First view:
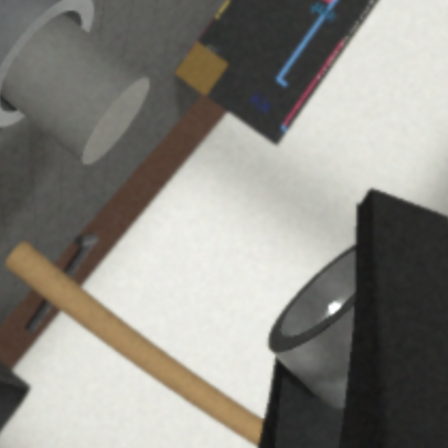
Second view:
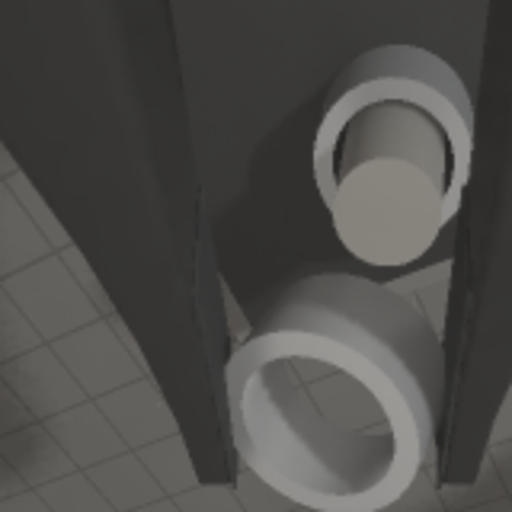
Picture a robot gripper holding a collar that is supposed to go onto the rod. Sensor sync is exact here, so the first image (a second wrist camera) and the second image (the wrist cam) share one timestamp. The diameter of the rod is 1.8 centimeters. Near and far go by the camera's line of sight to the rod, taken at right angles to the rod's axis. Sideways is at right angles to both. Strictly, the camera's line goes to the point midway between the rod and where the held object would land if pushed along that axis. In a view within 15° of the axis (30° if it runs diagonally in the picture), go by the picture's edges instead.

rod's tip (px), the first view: (116, 121)

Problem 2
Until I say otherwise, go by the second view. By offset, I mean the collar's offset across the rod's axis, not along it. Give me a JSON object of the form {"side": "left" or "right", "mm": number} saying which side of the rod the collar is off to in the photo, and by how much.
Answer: {"side": "left", "mm": 2}

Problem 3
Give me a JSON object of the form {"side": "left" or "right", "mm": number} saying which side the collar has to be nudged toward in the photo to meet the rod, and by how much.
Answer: {"side": "right", "mm": 2}
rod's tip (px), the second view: (387, 214)
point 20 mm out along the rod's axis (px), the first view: (212, 193)
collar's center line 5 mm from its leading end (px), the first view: (350, 310)
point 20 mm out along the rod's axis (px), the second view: (379, 280)
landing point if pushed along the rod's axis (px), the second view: (376, 208)

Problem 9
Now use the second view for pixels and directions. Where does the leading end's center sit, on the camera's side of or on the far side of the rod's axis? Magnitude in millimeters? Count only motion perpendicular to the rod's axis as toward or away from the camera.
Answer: camera's side, 1 mm
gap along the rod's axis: 44 mm

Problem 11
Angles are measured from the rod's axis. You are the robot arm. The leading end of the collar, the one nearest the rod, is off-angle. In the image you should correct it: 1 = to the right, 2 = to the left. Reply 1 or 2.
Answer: 2

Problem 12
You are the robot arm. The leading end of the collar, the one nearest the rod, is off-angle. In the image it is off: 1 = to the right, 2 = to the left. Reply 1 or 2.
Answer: 1
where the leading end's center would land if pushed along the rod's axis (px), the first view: (109, 131)
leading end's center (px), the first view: (329, 289)
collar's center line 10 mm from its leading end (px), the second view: (328, 412)
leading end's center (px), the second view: (354, 369)

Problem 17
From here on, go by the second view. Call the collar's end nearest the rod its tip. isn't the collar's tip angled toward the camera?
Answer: yes

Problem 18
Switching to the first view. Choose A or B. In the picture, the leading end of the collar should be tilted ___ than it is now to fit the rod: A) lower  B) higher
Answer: A

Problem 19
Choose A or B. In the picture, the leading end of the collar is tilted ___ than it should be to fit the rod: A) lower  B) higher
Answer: B
